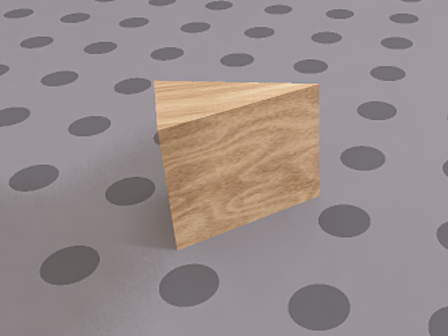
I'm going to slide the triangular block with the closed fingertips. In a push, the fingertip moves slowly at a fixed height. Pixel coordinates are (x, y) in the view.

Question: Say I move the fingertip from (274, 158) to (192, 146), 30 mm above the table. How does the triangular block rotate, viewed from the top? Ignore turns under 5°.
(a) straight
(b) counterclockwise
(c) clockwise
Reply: c
